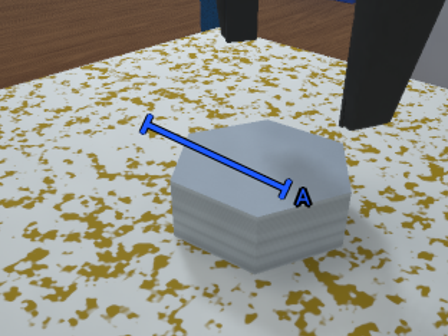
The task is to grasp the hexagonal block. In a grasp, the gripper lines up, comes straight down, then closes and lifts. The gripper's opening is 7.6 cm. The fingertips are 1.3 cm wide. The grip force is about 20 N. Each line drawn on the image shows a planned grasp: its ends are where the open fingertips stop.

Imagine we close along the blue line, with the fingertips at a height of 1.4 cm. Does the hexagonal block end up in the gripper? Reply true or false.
false
